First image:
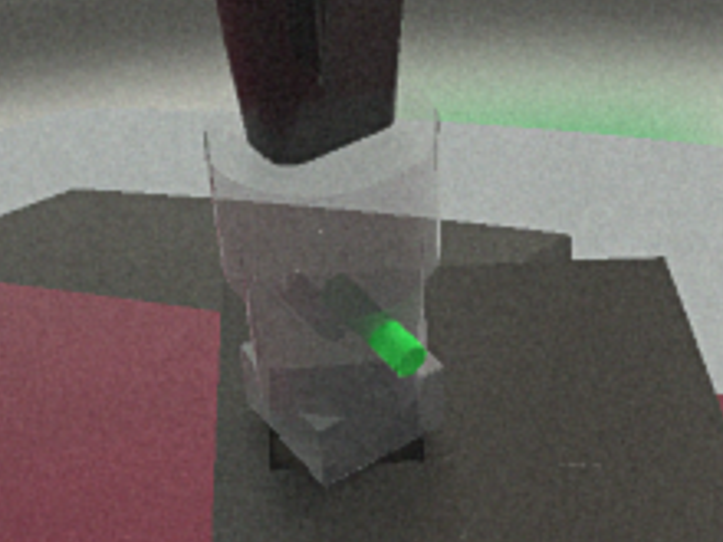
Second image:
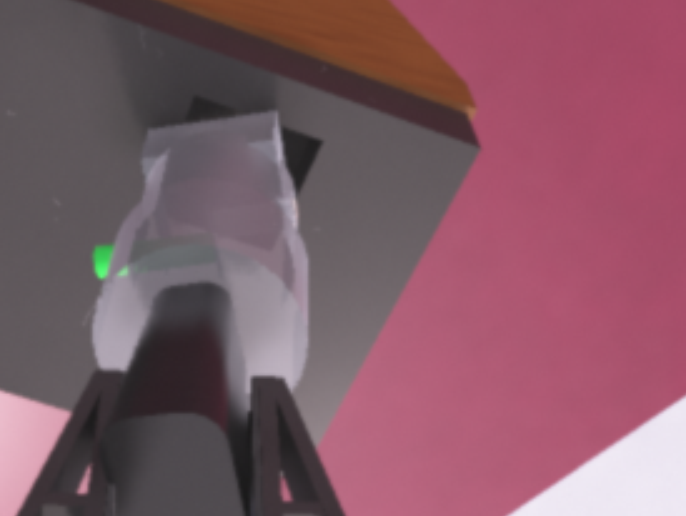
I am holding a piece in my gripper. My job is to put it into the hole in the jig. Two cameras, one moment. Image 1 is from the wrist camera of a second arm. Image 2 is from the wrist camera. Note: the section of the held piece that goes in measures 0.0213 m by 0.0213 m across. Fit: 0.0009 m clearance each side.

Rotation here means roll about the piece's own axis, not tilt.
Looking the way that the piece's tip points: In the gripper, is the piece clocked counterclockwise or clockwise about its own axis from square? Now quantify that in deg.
counterclockwise, 13 degrees
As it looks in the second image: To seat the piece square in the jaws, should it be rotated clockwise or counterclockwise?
clockwise
